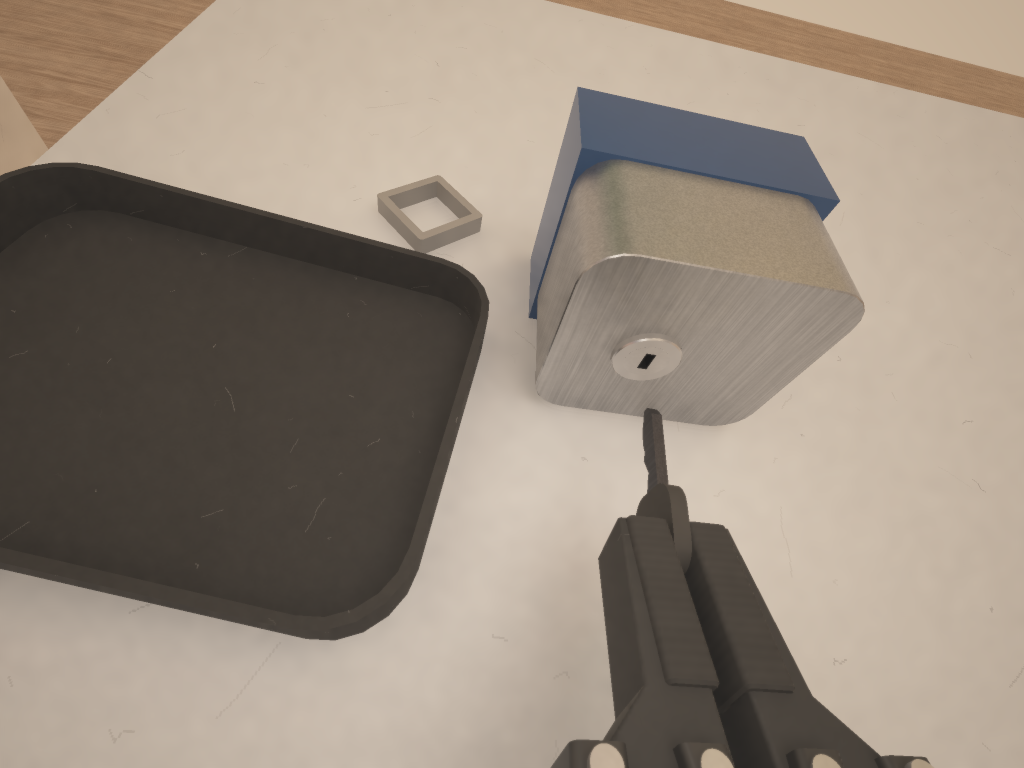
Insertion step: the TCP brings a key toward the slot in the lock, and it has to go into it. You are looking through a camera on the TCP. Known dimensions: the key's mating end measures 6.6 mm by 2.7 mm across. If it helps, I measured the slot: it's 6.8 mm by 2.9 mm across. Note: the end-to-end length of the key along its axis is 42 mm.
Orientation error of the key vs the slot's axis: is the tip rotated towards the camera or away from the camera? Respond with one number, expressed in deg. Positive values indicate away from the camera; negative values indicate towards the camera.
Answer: 1

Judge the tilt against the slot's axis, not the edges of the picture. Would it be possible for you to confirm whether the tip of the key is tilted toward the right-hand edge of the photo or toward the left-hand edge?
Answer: It is tilted toward the right-hand edge.

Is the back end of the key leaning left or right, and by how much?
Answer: Left, 2°

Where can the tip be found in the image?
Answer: (650, 410)

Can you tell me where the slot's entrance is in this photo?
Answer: (646, 361)

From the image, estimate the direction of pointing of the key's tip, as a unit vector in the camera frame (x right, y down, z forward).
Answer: [0.10, -0.82, 0.57]

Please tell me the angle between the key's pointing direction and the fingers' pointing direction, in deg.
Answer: 19

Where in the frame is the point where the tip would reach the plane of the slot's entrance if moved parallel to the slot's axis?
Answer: (643, 361)

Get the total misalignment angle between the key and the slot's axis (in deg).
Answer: 3
